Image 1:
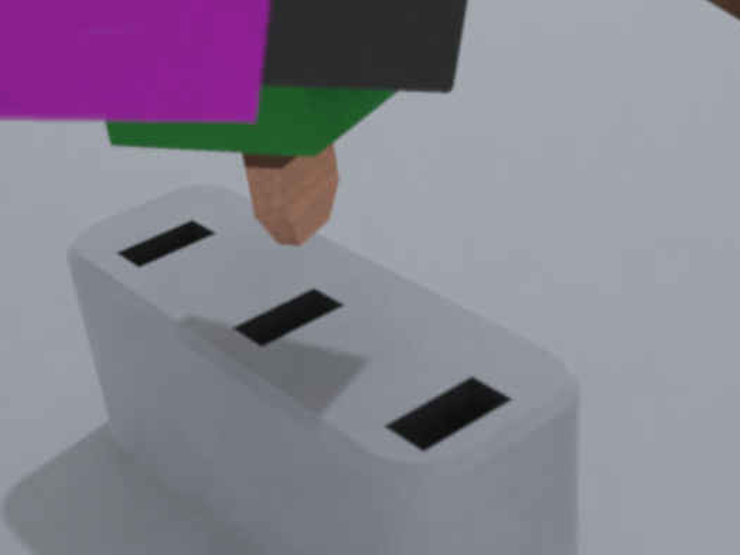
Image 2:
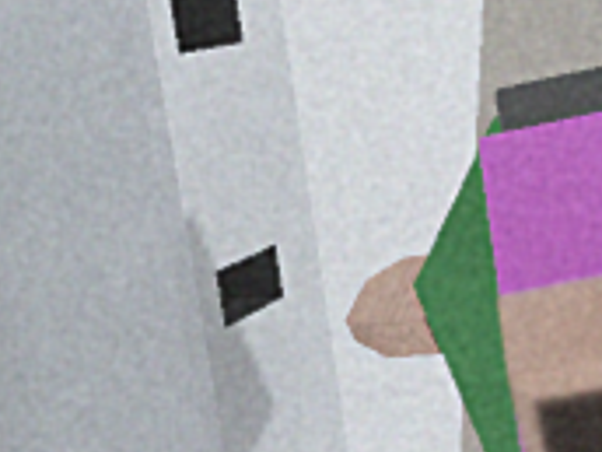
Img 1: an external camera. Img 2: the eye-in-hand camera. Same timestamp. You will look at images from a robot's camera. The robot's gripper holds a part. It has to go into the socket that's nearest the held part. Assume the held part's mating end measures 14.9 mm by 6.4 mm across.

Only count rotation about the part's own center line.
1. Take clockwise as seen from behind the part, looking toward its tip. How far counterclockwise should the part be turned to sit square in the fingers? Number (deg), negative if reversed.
-10
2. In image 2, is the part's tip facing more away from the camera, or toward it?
Away
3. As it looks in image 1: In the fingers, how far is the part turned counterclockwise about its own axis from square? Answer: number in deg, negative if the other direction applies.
10
